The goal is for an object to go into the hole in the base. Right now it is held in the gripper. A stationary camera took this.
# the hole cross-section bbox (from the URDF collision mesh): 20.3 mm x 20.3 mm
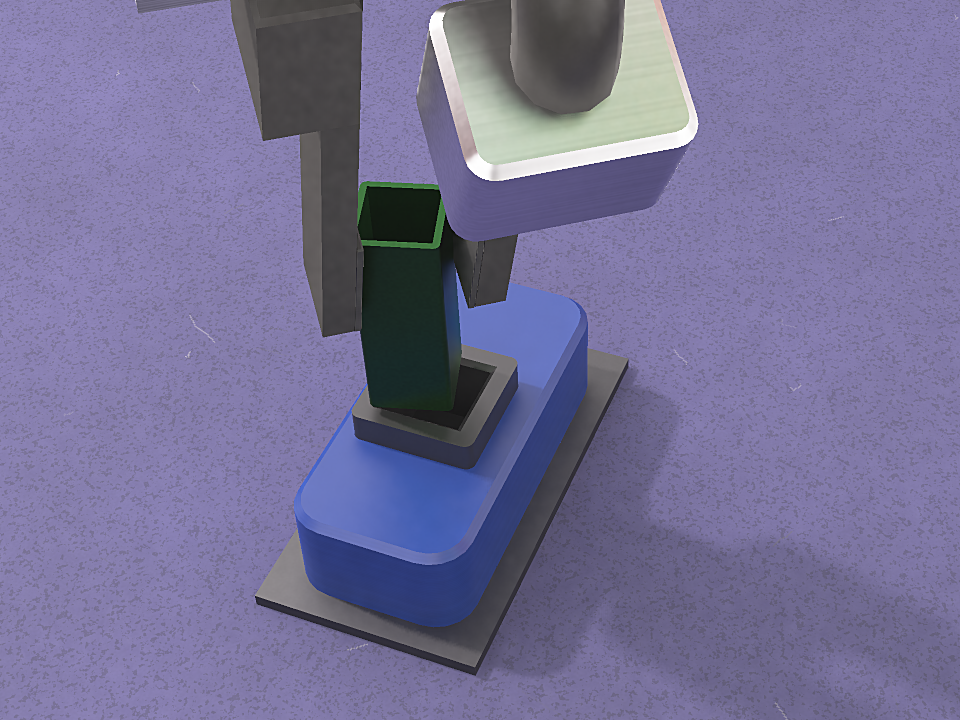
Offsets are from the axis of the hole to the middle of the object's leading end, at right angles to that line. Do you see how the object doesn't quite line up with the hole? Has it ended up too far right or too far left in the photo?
It's ended up too far left.
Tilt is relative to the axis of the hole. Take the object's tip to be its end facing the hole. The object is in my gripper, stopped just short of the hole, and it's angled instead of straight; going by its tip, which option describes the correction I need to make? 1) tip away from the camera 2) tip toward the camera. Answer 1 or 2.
2
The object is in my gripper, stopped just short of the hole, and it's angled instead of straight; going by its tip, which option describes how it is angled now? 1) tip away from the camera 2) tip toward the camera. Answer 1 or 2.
1
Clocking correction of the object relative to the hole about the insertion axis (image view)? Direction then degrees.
CW 16.2 deg
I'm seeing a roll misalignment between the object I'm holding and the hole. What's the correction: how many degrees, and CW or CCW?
16.2° CW
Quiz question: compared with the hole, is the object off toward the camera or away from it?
Away from it
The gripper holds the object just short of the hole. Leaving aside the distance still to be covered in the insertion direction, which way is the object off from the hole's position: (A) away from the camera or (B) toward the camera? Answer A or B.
A
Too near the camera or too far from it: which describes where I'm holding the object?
Too far from it.
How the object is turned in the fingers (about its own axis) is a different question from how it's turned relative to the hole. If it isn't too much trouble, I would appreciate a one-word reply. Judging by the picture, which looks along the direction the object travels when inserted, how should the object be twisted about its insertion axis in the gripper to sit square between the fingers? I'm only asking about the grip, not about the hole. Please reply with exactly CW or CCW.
CCW
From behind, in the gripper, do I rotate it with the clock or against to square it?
against
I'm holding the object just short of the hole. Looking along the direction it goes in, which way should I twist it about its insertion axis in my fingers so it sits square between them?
Counterclockwise
